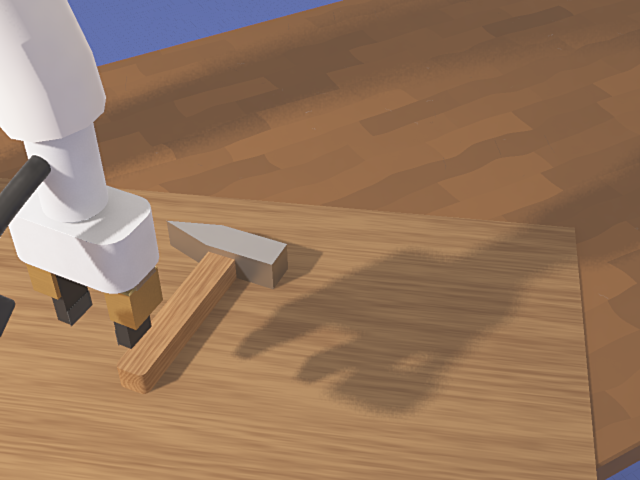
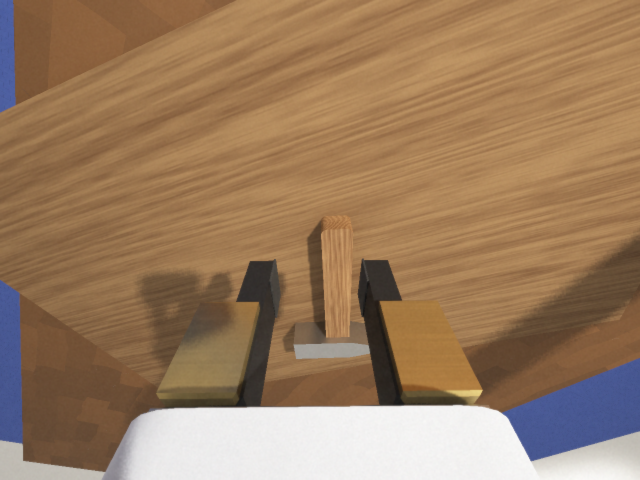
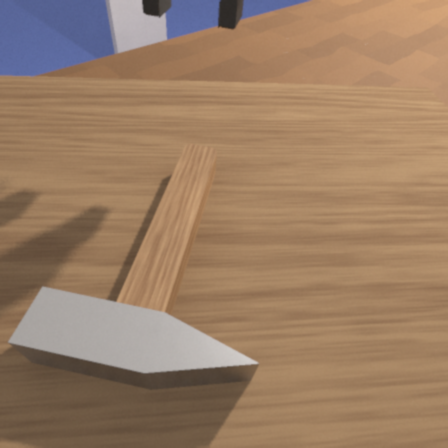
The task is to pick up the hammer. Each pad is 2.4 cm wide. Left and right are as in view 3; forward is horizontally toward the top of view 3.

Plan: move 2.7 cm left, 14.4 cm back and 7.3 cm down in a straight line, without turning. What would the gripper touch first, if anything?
Nothing
